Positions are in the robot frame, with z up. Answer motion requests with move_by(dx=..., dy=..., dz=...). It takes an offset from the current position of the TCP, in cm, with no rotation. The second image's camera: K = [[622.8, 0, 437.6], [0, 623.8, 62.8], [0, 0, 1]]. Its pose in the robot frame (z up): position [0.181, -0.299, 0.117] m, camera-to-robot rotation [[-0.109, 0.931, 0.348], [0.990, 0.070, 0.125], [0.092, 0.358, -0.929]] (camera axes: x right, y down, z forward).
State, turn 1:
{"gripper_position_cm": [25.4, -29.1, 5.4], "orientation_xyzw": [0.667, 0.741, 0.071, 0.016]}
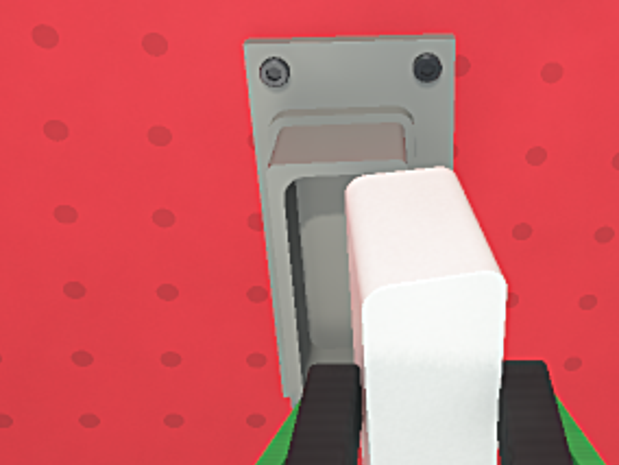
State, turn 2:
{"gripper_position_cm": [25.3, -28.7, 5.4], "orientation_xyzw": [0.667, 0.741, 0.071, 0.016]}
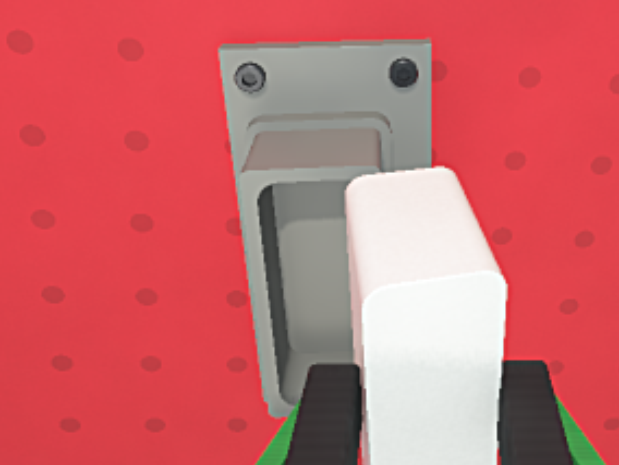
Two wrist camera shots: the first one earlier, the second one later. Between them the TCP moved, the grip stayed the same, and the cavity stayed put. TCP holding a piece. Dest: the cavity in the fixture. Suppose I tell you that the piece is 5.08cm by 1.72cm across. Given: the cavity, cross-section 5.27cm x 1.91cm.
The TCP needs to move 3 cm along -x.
move_by(dx=-3.0, dy=0.0, dz=0.0)
